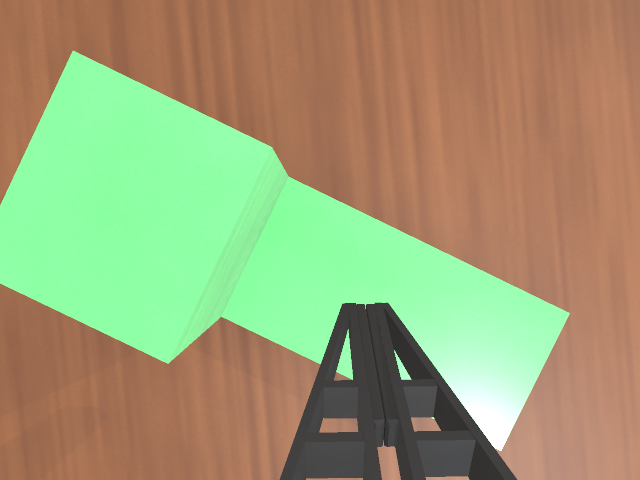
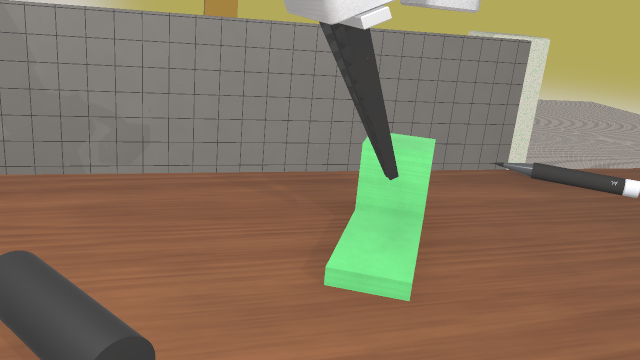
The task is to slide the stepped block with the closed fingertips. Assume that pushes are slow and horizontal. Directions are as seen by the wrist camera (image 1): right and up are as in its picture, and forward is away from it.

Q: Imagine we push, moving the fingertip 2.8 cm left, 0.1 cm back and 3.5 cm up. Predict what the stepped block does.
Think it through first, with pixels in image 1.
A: The push goes from (364, 313) to (237, 157).
In image 1, it goes mostly up.
The center of mass is at (245, 246). Projected to the push's height, it's at (225, 251).
The push's line passes right of the center of mass.
Pushing up, right of the center of mass, turns it counterclockwise.
Answer: It slides, and turns counterclockwise by about 10° (seen from above).
